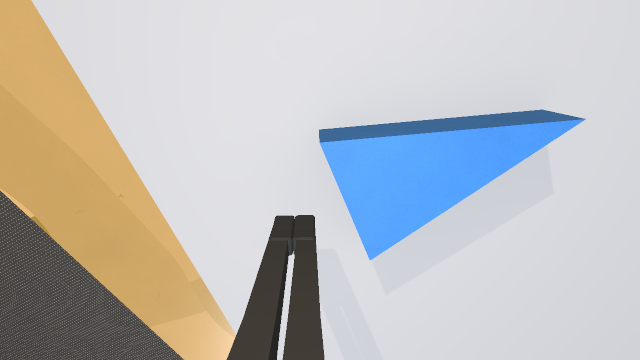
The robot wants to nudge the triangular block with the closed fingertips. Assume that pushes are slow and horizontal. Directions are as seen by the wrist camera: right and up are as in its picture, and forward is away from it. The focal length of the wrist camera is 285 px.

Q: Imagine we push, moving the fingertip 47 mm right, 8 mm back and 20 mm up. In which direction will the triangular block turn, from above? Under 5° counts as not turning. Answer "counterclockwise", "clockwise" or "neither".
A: neither

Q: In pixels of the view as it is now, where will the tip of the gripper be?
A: (412, 175)

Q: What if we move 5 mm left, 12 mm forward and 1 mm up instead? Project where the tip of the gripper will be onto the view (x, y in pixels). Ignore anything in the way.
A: (287, 217)

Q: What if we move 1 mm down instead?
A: (295, 224)
